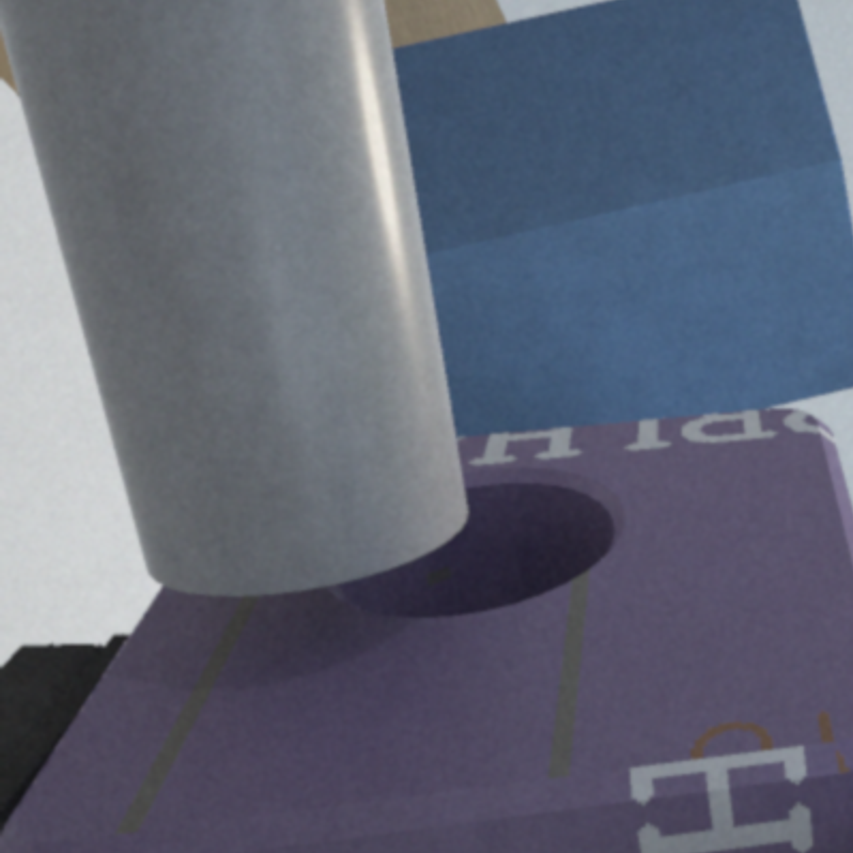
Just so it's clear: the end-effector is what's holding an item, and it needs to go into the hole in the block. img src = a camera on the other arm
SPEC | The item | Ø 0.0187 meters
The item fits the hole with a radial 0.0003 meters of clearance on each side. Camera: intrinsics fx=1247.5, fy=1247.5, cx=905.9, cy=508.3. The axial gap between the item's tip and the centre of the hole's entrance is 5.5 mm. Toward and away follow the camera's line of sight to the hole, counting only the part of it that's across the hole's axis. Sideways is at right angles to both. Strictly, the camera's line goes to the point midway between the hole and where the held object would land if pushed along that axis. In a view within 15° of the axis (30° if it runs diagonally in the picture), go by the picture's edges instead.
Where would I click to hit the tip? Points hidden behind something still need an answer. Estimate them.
(313, 533)
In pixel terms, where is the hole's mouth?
(476, 534)
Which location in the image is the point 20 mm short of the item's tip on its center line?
(245, 213)
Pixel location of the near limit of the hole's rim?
(500, 600)
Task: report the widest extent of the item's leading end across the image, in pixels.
326
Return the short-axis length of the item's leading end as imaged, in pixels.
98
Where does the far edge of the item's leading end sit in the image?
(308, 489)
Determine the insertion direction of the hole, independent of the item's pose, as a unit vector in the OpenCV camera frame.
[0.03, 0.87, 0.49]
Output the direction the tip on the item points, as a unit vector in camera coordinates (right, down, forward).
[0.03, 0.93, 0.36]
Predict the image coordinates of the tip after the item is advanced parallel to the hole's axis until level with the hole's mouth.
(335, 605)
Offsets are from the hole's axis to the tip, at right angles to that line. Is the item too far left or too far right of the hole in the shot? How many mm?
Left, 10 mm
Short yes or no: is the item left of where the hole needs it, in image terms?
Yes
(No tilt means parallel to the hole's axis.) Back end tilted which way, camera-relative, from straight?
Away from the camera.
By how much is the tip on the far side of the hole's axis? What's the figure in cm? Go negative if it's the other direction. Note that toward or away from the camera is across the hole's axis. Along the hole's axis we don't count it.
-0.5
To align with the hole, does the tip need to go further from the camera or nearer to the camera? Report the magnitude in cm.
0.5 cm further
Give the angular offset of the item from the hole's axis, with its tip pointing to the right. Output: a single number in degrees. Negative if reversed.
-3
